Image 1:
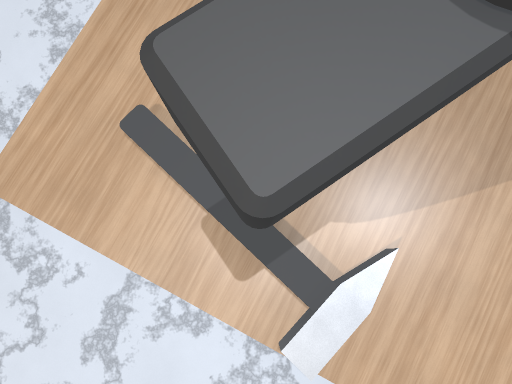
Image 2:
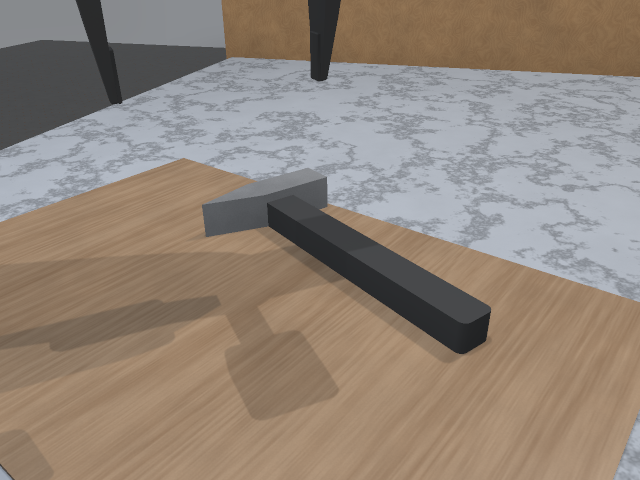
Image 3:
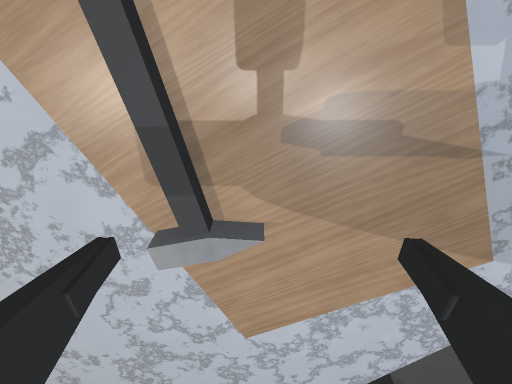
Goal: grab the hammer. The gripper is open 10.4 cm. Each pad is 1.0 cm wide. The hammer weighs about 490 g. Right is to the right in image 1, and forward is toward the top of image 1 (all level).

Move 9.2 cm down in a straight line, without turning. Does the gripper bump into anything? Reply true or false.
false
